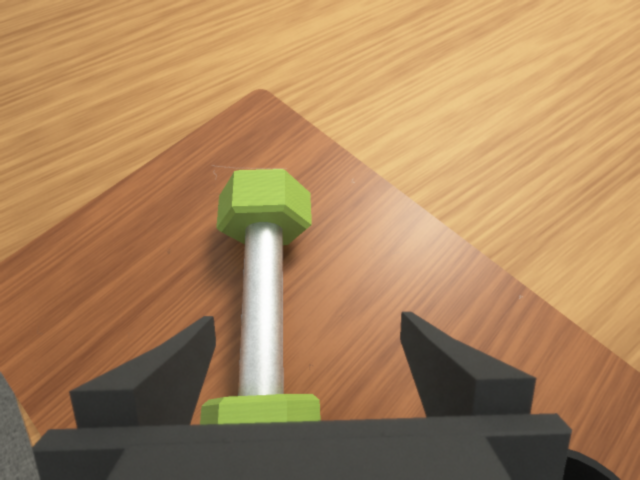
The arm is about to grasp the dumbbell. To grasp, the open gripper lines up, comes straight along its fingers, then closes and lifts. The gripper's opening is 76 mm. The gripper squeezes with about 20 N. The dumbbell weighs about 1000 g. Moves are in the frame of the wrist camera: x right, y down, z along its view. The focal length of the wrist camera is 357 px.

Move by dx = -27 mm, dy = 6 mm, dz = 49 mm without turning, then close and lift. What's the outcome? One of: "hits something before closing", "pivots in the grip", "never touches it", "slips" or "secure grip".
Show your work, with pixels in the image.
Open fingertips: (192, 318) and (331, 315)
Their height above the table: 41 mm
Way in: clear.
The fingers overlap it by 2 mm from their tips.
They meet a corner or a slope.
That's too steep for friction to hold.
Answer: slips

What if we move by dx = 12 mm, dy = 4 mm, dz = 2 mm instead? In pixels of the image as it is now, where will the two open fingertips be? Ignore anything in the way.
(245, 337) and (427, 332)

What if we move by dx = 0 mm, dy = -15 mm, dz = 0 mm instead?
(215, 294) and (400, 290)

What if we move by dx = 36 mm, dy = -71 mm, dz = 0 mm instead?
(302, 154) and (486, 152)

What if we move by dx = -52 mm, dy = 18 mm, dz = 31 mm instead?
(128, 351) and (283, 347)

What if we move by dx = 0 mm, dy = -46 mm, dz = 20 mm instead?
(227, 218) and (391, 216)

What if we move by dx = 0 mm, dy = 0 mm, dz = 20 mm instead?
(227, 318) and (390, 315)

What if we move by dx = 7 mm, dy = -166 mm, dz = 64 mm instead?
(258, 19) and (387, 19)

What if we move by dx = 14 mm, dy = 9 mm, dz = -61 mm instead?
(196, 435) and (515, 425)
